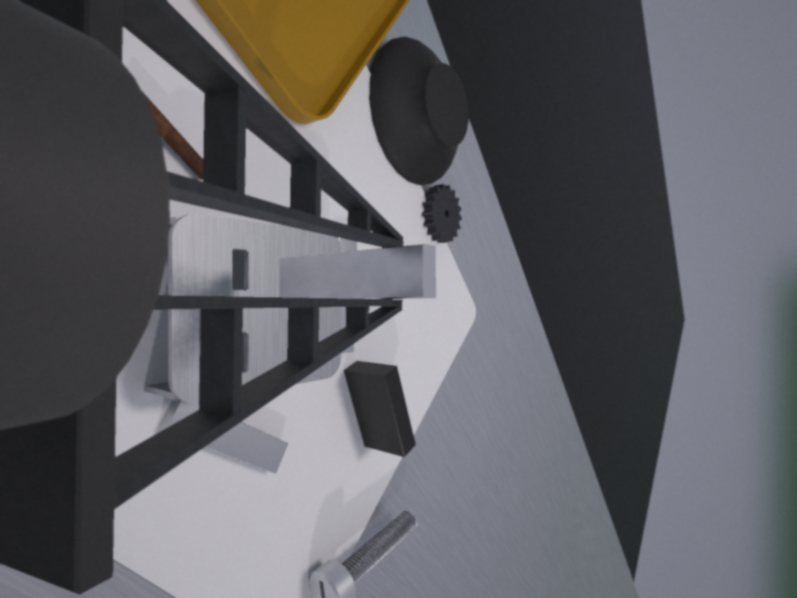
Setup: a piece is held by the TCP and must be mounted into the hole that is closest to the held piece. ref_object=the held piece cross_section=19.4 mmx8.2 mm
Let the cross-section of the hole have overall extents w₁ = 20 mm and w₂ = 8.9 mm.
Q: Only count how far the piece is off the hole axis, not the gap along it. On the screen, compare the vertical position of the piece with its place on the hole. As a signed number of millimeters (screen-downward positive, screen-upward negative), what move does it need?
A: -5.2 mm

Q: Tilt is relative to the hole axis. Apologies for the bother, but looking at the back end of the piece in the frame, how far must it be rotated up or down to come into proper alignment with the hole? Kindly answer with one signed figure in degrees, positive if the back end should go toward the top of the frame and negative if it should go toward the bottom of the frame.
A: -2°

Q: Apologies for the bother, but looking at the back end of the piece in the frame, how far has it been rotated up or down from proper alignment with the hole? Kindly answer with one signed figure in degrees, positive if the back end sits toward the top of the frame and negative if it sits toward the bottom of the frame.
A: +2°
